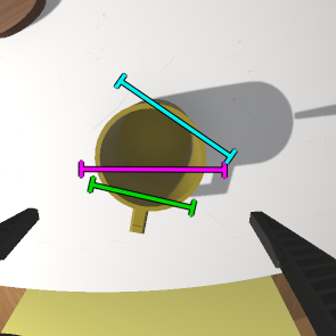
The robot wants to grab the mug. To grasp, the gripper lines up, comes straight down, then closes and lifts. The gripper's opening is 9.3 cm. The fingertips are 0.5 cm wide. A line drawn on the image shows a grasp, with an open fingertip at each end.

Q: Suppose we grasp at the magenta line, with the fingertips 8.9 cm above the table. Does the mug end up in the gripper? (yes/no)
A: no
